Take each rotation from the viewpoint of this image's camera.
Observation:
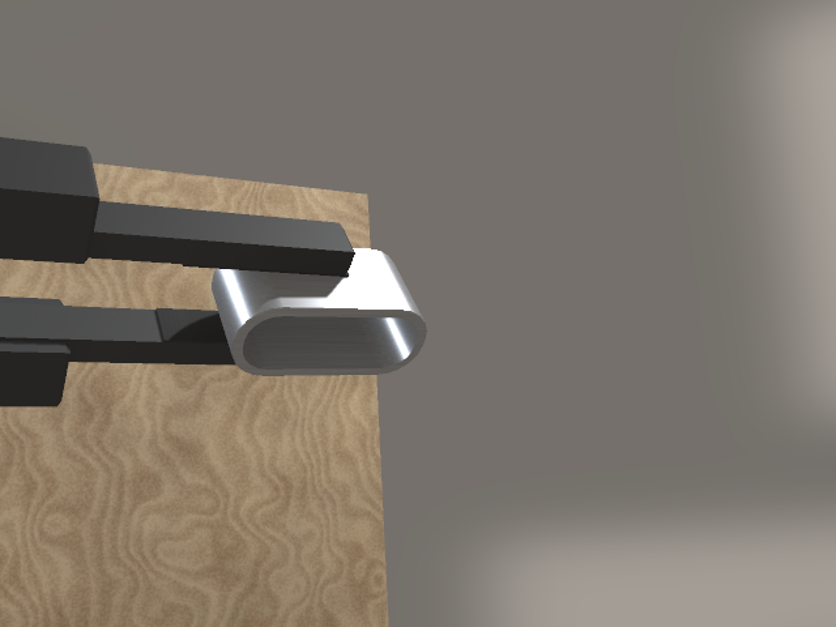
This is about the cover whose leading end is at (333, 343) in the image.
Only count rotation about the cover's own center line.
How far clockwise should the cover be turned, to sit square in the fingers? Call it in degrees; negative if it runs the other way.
2.0

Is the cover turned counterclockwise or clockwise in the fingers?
Counterclockwise
